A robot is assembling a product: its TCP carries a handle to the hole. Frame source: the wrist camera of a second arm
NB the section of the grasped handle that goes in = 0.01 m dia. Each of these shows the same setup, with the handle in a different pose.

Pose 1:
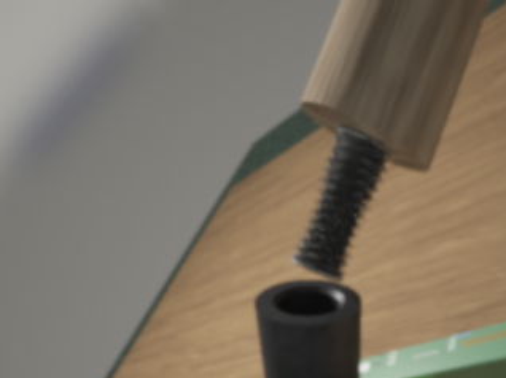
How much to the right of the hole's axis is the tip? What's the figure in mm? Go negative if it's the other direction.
+1.5

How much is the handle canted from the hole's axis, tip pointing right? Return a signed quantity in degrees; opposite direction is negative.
-23.4

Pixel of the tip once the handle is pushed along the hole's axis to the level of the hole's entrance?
(317, 291)

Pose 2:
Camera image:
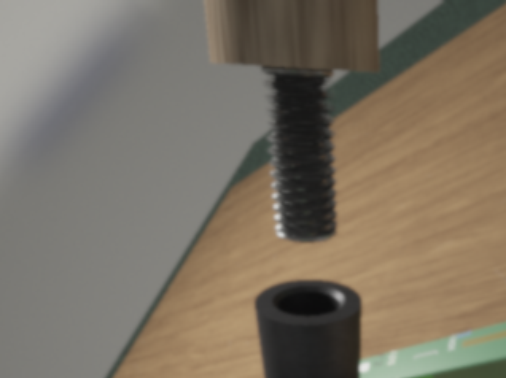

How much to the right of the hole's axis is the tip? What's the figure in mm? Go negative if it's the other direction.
+0.3

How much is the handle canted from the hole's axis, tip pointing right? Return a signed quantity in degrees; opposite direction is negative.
+0.3

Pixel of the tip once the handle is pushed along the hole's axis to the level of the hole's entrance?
(310, 292)

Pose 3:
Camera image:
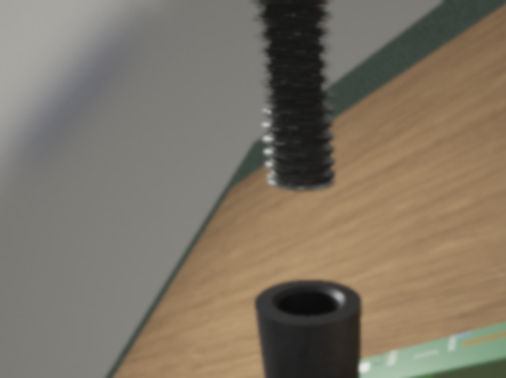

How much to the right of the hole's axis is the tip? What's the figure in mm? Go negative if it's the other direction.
0.0

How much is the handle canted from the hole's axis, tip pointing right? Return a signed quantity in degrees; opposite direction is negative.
0.0

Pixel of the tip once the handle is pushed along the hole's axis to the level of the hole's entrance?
(308, 300)

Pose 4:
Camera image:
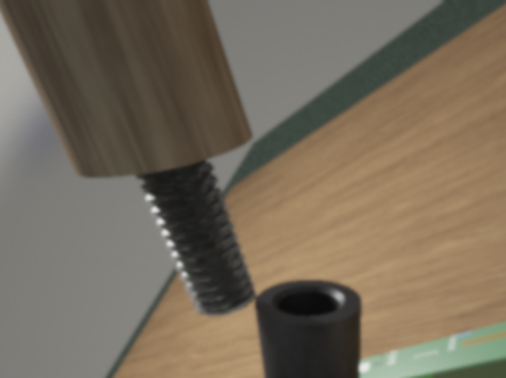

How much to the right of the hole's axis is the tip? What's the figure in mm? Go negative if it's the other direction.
-13.0

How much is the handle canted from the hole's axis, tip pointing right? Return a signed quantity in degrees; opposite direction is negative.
+10.3

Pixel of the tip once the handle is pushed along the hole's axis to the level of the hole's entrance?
(227, 307)

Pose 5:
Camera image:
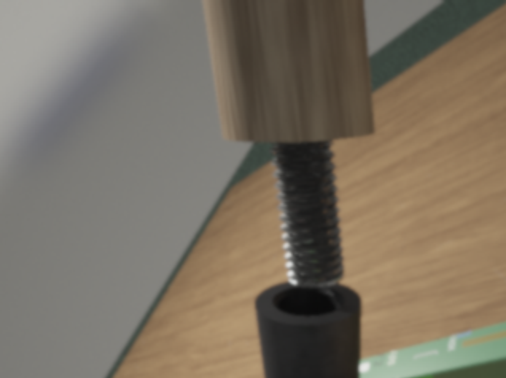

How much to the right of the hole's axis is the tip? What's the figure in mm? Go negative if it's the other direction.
+1.6

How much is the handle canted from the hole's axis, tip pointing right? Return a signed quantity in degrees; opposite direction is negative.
+3.8

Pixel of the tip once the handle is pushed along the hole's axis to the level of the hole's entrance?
(317, 289)
